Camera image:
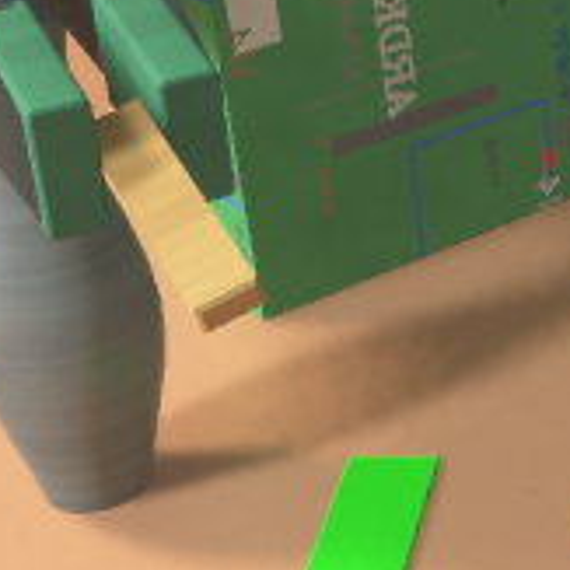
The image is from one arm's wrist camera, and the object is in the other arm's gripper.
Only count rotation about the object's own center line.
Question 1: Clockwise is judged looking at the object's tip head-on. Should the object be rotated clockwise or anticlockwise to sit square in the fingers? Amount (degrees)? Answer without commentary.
Clockwise, 15 deg
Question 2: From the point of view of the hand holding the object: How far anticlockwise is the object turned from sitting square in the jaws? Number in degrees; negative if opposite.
-15
